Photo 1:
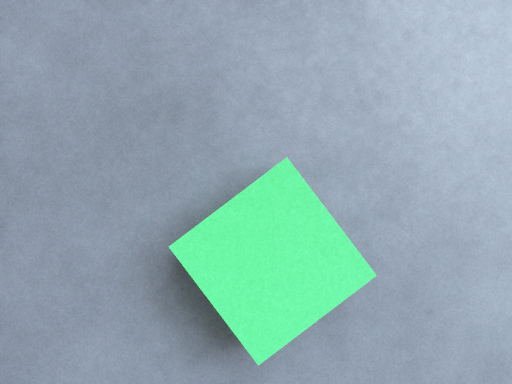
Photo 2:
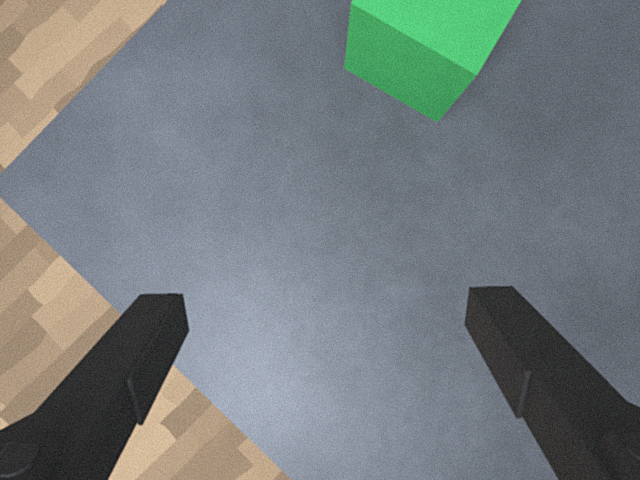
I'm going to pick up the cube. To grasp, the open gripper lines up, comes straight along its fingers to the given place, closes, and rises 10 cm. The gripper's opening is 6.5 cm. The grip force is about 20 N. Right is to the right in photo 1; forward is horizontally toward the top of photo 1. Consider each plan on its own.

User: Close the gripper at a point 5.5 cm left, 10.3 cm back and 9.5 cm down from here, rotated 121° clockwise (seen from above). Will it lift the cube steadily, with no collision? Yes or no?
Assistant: No

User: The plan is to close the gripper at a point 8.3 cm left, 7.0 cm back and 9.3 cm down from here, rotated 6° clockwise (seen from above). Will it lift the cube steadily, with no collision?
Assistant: No

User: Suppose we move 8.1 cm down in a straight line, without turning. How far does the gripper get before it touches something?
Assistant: All the way

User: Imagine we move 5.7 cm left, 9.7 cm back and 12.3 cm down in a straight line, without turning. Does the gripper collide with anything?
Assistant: Yes.

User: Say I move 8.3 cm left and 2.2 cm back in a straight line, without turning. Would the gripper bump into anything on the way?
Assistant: No
